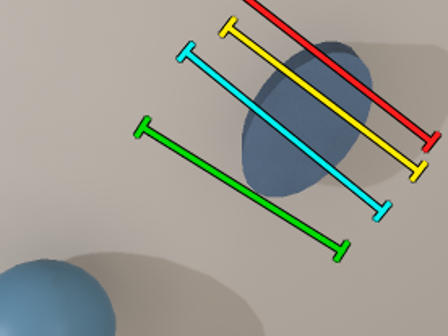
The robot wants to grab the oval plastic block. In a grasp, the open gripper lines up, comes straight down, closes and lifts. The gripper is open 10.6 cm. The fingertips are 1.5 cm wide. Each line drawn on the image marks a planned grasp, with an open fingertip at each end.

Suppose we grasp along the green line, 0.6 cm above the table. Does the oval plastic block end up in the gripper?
No.
